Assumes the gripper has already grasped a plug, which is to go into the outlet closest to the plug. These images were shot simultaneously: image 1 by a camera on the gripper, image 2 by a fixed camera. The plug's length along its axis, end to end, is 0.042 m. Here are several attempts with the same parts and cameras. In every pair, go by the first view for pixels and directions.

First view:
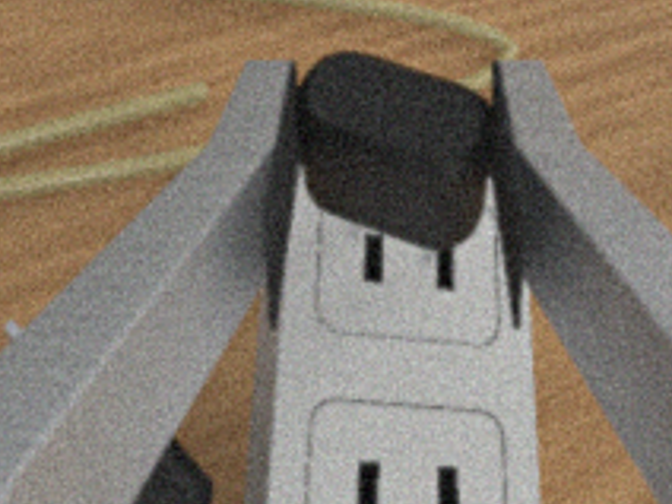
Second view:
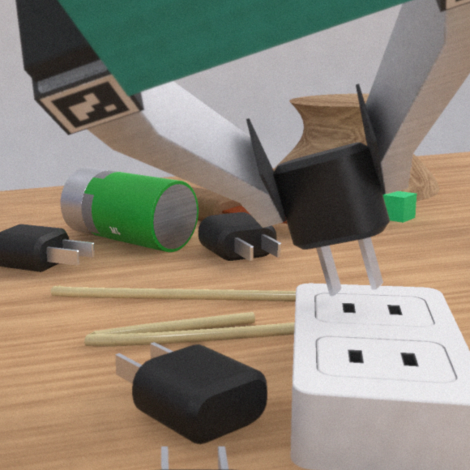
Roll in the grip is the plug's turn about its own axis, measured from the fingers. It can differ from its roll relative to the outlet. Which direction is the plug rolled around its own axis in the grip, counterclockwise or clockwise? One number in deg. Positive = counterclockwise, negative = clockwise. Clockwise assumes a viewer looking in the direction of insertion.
-21
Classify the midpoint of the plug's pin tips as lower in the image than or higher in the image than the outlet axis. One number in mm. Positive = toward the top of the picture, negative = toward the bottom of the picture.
2.5
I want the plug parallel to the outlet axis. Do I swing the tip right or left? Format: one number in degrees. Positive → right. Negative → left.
-17
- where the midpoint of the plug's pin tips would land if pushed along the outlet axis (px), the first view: [386, 245]
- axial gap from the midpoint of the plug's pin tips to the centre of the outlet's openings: 4.7 mm

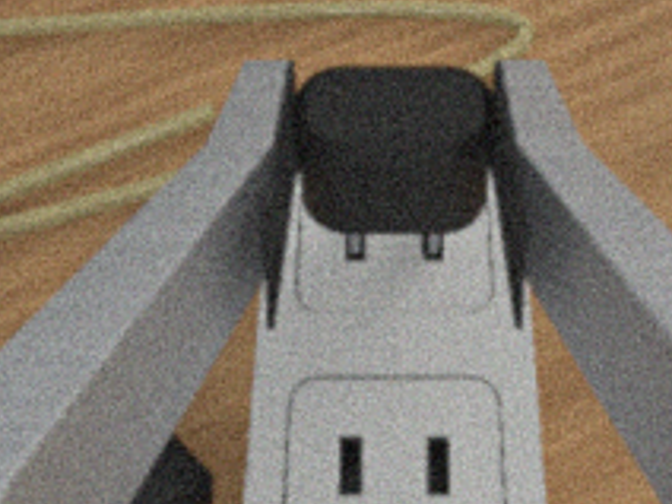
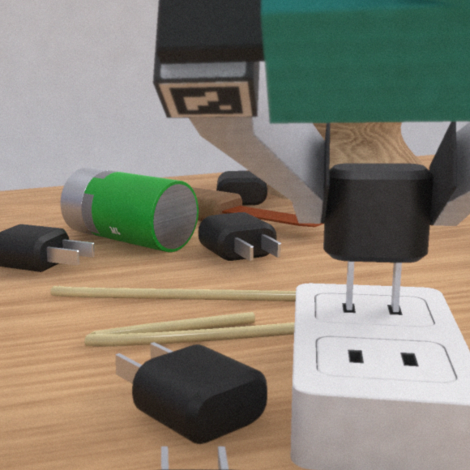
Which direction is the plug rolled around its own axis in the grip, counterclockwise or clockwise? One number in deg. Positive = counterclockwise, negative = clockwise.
0
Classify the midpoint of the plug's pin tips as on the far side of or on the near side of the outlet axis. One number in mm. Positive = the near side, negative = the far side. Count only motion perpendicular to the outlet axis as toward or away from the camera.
0.0
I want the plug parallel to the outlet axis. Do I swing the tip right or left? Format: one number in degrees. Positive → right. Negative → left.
0
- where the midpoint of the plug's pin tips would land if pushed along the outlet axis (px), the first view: [394, 237]
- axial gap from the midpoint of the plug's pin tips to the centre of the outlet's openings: 0.1 mm
